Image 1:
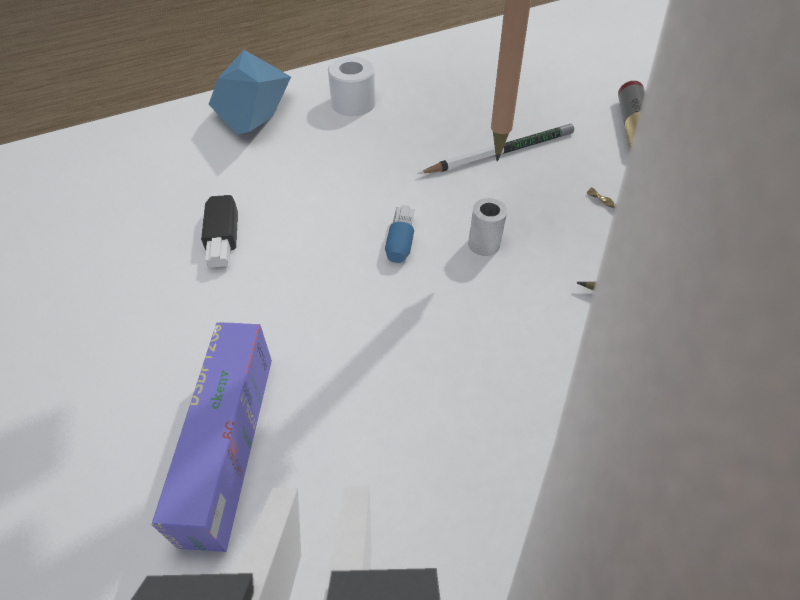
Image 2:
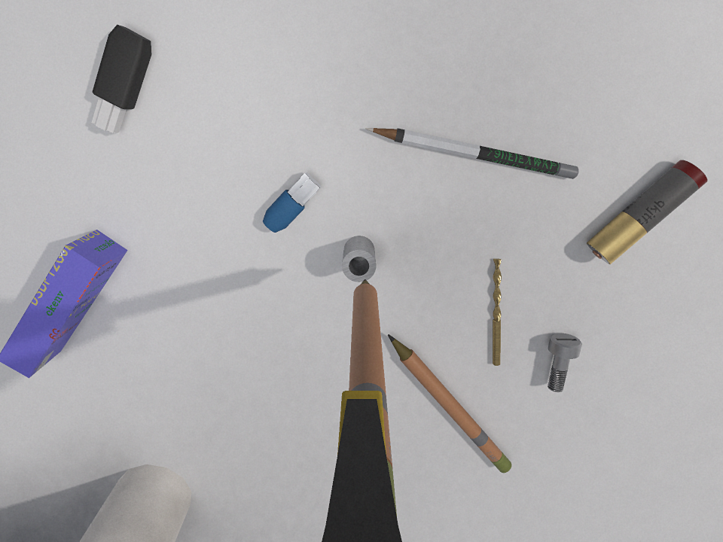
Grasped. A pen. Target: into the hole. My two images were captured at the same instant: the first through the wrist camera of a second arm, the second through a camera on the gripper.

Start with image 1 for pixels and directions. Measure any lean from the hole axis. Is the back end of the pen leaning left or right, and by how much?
Left, 2°
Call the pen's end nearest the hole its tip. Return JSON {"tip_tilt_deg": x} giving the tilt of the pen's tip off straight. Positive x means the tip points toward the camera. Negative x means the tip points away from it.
{"tip_tilt_deg": 2}
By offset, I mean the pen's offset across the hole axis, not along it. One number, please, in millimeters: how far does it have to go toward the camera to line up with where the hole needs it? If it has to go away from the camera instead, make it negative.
+5 mm
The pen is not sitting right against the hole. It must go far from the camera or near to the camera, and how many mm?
Near to the camera, by 5 mm.
